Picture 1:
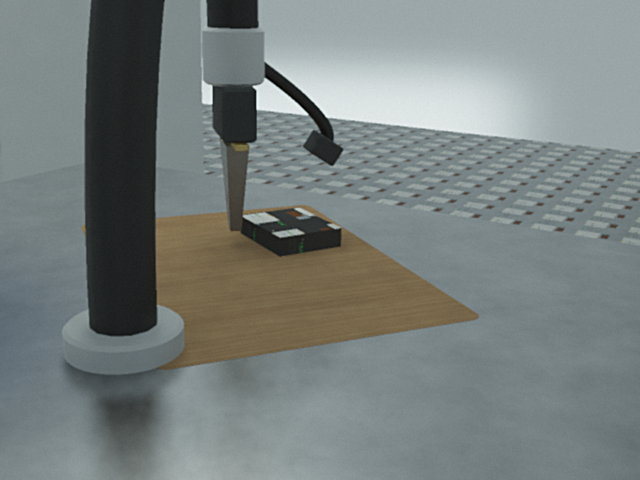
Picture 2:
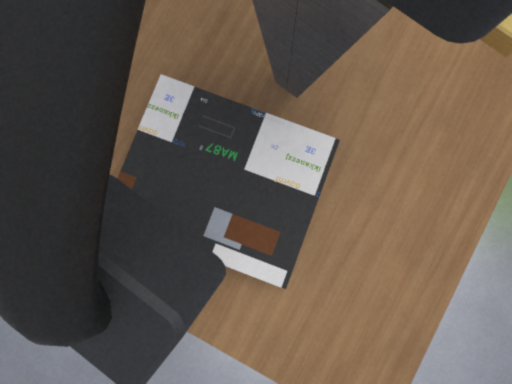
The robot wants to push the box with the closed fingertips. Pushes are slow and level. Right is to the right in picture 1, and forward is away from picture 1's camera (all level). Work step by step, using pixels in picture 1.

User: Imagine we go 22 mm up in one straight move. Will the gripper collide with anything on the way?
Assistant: Path of the gripper's tip: (234, 229) to (234, 209)
Height above the table: 15 mm to 38 mm
Nothing is in the way.
Answer: No
